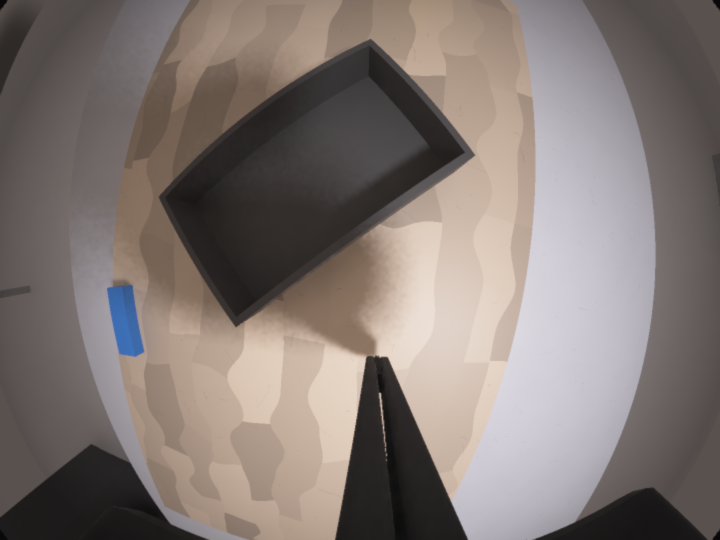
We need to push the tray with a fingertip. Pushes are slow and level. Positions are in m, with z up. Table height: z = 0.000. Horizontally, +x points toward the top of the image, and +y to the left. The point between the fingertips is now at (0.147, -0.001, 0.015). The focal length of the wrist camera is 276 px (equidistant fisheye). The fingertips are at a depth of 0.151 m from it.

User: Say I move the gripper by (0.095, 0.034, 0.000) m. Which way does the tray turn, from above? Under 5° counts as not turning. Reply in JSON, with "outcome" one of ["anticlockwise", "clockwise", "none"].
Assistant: {"outcome": "none"}
